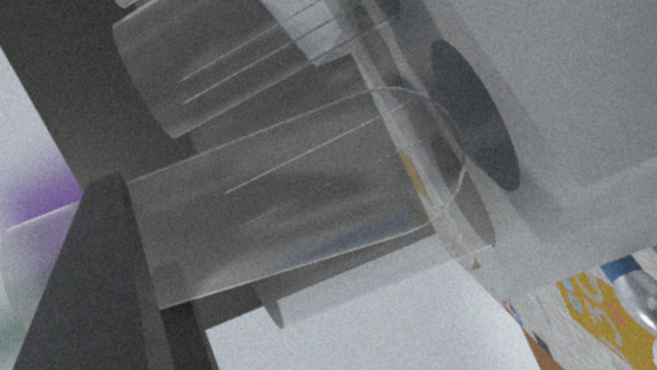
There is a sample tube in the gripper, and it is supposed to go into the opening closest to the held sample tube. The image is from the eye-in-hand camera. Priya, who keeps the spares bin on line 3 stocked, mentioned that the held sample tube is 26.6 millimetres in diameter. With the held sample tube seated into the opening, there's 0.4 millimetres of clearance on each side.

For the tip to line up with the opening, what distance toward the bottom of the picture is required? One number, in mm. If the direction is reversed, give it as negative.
-2
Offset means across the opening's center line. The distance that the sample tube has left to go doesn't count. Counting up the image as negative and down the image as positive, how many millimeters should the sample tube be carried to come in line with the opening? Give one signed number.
-2 mm
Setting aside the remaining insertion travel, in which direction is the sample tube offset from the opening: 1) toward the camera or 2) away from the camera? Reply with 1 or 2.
2
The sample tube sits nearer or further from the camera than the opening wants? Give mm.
Further, 6 mm.
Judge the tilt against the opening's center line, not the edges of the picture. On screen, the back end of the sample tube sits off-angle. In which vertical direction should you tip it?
Down
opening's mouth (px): (472, 116)
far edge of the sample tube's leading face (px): (455, 137)
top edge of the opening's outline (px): (433, 41)
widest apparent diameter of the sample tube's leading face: 31 px
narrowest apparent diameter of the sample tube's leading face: 7 px
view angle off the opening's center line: 77 deg
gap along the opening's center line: 2 mm
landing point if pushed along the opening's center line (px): (469, 131)
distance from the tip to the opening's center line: 7 mm
